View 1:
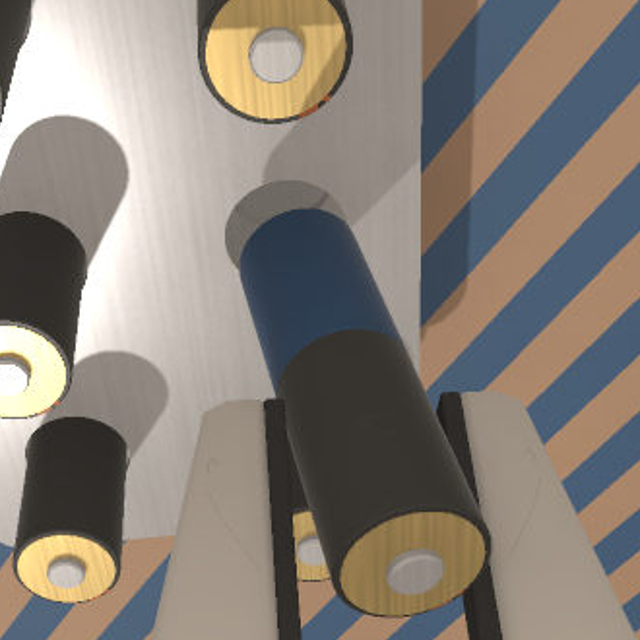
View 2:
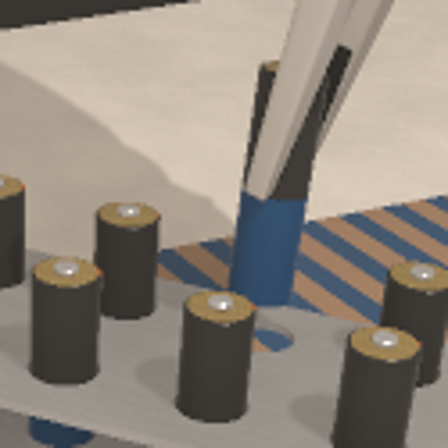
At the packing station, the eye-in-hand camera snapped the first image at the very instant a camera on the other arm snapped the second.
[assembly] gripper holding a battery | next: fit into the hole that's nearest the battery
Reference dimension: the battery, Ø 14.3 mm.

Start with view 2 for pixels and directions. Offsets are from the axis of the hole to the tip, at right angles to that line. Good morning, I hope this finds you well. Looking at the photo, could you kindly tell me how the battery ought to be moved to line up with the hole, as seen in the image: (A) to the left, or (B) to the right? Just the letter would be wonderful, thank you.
B
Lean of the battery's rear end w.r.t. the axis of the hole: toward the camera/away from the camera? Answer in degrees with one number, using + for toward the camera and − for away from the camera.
-7
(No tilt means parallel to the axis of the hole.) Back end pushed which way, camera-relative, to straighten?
Toward the camera.
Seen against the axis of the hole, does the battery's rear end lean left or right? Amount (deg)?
3 degrees right
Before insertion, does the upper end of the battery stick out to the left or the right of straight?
right
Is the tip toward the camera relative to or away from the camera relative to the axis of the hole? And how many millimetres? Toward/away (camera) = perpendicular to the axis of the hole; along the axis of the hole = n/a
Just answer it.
1.4 mm away
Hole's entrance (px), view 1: (285, 235)
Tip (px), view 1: (298, 260)
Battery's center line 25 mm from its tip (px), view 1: (346, 390)
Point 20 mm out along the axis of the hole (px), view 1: (297, 329)
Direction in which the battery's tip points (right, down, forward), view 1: [-0.14, -0.67, 0.73]
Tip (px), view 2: (258, 297)
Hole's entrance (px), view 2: (260, 336)
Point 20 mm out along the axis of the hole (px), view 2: (269, 254)
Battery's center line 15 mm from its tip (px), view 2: (268, 232)
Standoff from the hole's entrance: 8.8 mm
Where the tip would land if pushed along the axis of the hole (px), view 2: (254, 332)
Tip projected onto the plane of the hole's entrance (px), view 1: (292, 222)
